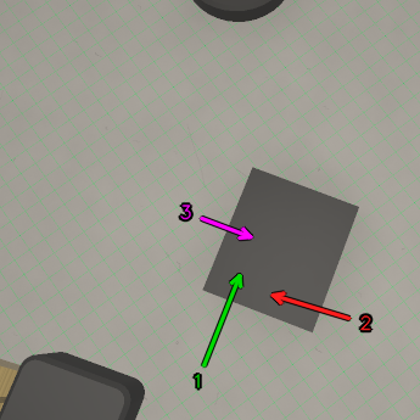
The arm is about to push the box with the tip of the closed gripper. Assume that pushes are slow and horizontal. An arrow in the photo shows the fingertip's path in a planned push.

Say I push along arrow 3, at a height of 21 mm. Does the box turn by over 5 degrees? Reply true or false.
false
